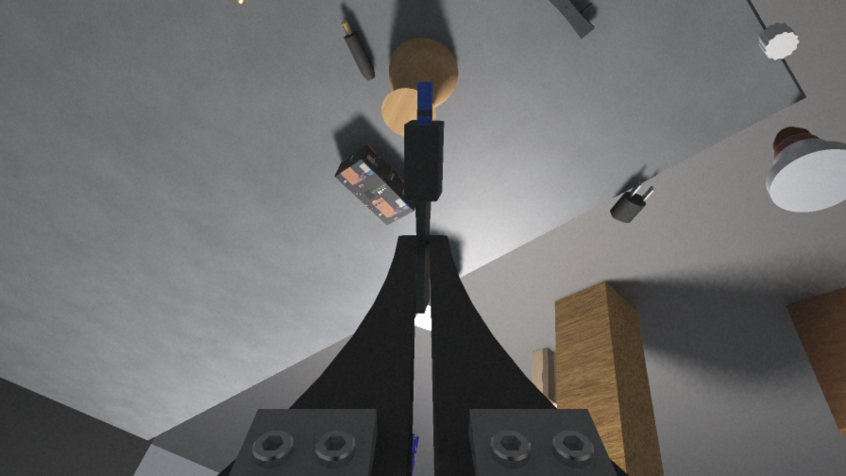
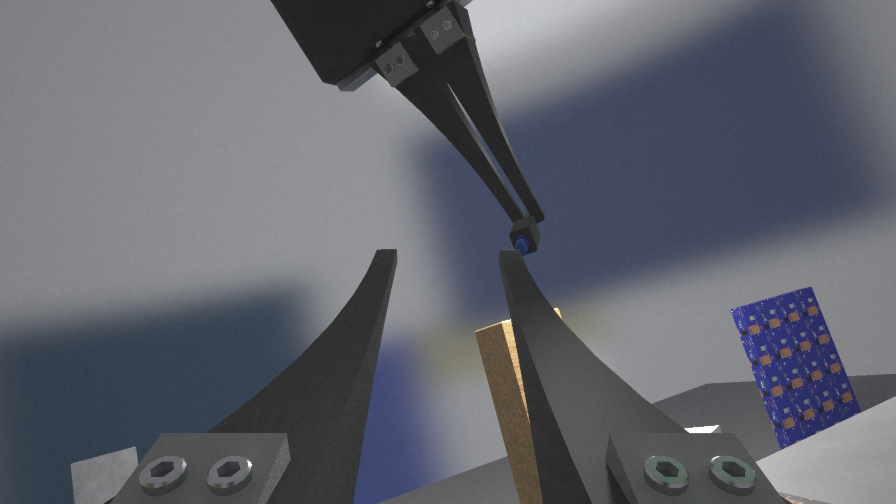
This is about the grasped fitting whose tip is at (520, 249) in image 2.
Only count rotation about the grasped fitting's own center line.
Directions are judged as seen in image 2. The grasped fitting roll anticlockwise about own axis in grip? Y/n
no
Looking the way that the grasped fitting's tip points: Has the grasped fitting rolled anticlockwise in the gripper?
yes
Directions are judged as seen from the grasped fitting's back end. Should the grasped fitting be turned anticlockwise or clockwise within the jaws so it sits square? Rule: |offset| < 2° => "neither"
clockwise
